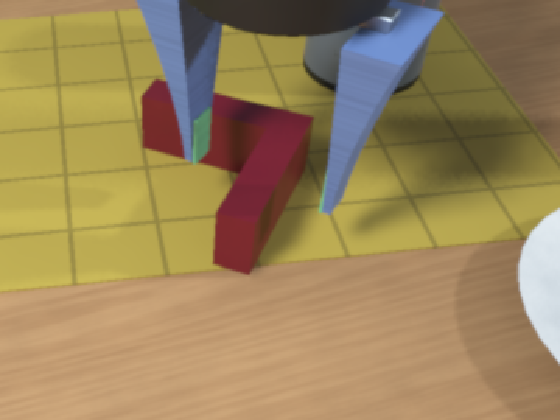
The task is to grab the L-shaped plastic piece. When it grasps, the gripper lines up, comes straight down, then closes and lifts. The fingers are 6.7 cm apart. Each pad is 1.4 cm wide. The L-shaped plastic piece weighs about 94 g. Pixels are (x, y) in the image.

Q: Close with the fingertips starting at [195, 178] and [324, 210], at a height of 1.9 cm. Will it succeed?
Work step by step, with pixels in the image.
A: Way in: clear.
The fingers overlap it by 1.5 cm from their tips.
Width at the pads: 1.9 cm
Once gripped, the pads press on it head-on.
Weight: about 94 g
Center of mass: [238, 160], 3.0 cm horizontally from the middle of where it's gripped
The pads can hold that.
Answer: Yes.
